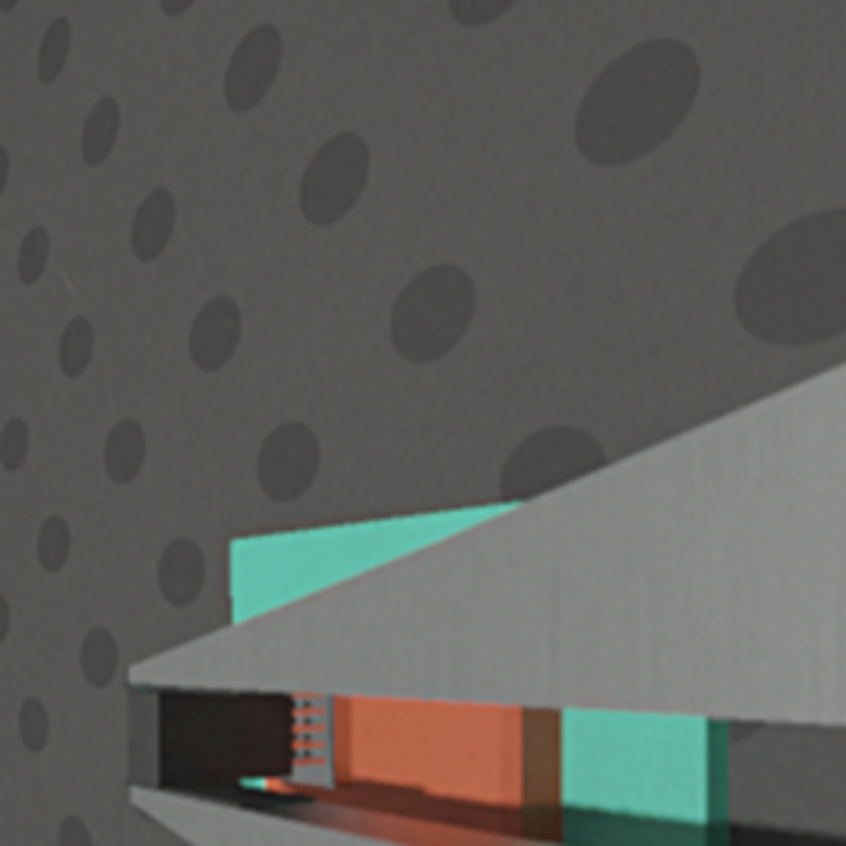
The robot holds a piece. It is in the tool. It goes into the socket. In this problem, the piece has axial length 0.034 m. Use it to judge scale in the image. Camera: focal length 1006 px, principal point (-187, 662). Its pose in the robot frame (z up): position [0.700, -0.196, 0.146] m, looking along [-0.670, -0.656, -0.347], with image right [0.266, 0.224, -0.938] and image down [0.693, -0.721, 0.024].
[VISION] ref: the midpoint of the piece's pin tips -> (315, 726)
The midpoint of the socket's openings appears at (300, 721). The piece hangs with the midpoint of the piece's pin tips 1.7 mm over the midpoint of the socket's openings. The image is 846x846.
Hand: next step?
Swing the piece's tail end 3° to the far side, pivoting on its tip. Shift the piece 1 mm toward the top of the picture and 4 mm to the far side. Then slide it straight in.
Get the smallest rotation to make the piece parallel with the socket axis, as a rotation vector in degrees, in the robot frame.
[2, -2, 0]
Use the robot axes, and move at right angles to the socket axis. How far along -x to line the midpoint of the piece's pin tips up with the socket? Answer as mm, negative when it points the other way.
+4
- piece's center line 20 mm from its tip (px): (216, 733)
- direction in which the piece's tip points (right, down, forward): [0.92, -0.03, 0.39]
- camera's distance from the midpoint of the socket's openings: 17.8 cm
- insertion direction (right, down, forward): [0.94, -0.02, 0.35]
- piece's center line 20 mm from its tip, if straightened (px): (211, 732)
